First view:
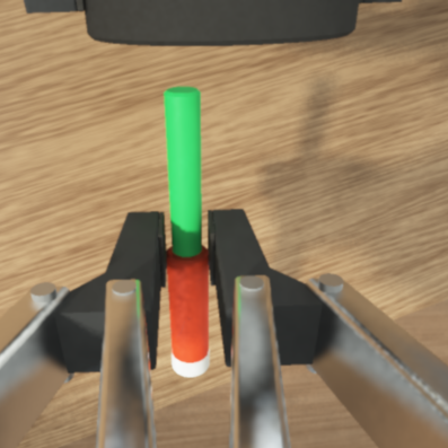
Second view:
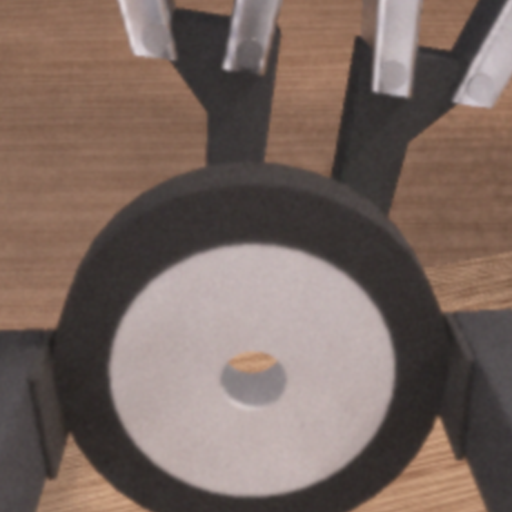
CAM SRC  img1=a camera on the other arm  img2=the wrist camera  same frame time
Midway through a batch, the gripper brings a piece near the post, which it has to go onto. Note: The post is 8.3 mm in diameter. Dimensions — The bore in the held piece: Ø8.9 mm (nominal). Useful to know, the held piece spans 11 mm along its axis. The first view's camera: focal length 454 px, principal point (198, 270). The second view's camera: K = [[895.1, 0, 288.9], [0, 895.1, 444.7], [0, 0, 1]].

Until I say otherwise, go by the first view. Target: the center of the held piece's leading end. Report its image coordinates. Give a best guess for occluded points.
(219, 33)

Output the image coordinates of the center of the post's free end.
(182, 89)

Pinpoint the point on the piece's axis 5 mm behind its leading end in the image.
(219, 5)

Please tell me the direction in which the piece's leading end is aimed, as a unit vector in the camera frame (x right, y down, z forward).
[0.02, 0.85, 0.52]

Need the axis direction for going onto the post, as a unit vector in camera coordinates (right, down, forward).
[0.01, 0.83, 0.56]

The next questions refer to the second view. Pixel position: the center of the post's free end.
(297, 344)

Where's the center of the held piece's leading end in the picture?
(251, 345)

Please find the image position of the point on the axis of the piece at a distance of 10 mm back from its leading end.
(253, 378)

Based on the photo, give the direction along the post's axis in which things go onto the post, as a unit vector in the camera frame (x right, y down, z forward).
[-0.06, -0.50, 0.86]

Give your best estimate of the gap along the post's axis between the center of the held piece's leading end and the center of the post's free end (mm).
11.5

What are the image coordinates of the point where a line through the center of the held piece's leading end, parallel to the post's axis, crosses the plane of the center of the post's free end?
(250, 315)

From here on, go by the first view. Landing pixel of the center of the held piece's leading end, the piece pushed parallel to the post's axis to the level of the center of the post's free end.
(218, 92)

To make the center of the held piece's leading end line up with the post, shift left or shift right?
left

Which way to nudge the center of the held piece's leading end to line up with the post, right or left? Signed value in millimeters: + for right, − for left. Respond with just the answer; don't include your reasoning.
-8.1

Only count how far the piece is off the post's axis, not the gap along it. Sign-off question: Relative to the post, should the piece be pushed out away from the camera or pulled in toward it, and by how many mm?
Out away from the camera, 3.6 mm

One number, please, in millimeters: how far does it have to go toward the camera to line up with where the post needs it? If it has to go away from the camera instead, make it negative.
-3.6 mm

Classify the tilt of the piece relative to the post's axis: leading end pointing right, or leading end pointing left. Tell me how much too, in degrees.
0°

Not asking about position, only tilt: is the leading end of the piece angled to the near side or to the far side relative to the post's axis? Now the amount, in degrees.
2° to the near side

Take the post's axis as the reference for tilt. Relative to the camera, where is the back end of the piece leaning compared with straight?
Away from the camera

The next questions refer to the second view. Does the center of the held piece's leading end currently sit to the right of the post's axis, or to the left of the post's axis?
left

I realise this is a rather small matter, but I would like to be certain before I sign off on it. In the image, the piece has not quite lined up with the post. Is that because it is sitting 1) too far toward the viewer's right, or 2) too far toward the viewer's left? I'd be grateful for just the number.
2
